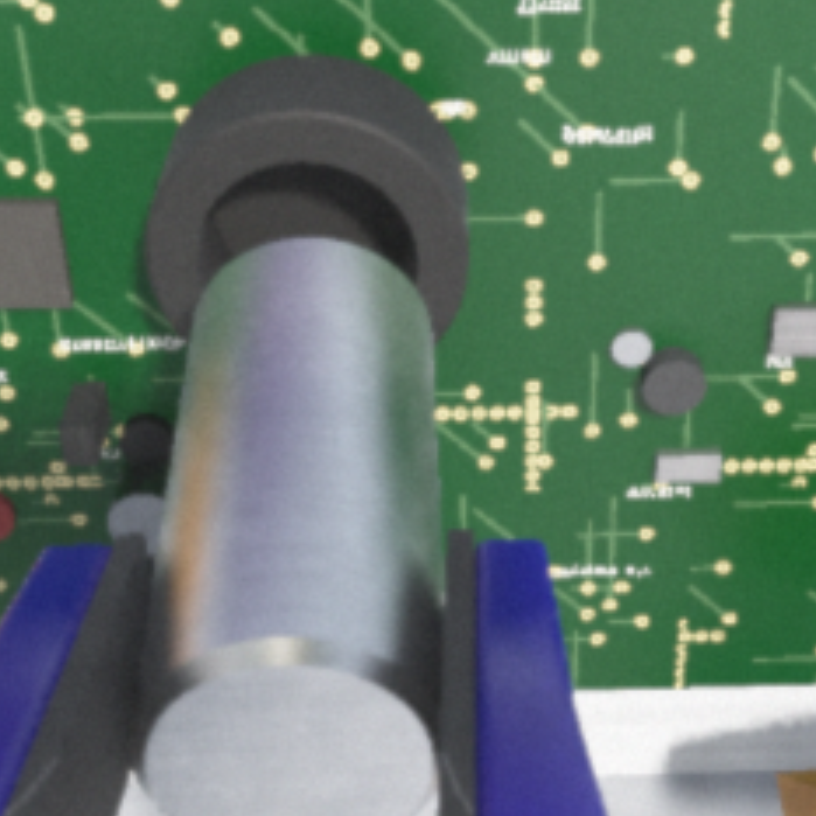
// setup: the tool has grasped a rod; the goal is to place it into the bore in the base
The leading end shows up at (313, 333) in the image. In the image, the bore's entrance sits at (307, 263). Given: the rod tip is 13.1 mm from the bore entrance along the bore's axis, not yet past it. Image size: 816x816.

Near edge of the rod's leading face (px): (325, 243)
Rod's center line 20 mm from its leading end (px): (304, 502)
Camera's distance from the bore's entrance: 14.2 cm
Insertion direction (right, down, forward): [-0.03, -0.56, 0.83]

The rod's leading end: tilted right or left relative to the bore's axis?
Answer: Left

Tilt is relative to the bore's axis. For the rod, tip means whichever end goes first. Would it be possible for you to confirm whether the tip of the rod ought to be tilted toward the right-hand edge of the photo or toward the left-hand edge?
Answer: It ought to be tilted toward the right-hand edge.

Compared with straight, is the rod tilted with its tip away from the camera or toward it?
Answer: It's tilted with its tip toward the camera.

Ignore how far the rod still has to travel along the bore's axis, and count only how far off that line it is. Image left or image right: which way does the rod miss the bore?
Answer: Image right

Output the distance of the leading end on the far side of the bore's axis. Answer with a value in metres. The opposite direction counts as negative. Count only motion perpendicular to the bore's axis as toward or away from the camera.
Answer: -0.0013

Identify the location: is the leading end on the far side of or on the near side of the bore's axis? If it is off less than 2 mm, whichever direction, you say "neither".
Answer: neither
